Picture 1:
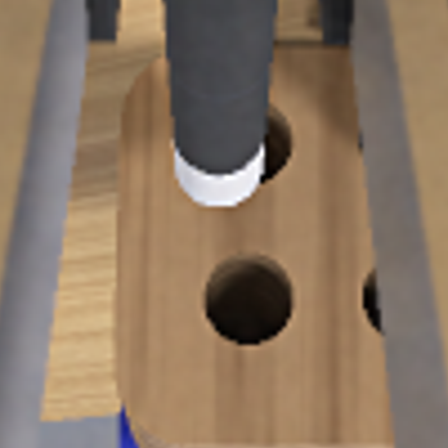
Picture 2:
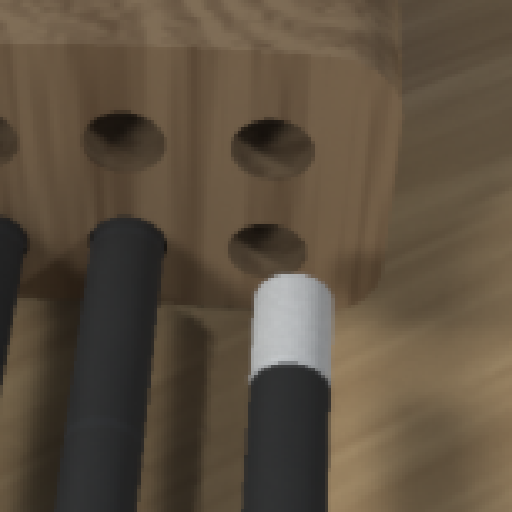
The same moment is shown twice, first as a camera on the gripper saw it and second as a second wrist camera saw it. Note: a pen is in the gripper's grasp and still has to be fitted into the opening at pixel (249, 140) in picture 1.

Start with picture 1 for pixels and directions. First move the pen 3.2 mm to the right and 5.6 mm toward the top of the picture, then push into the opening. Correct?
Yes. It's already straight, so go ahead.
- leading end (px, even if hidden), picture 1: (218,165)
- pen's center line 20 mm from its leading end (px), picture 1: (219,116)
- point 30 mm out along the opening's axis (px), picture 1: (254,66)
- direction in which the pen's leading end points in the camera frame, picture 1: [-0.04, 0.42, 0.91]
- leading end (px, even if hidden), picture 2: (294,294)
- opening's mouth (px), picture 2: (267,251)
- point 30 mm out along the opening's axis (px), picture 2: (257,433)
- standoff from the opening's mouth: 12.9 mm
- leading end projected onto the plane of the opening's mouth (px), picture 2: (296,220)
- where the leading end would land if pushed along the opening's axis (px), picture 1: (218,192)
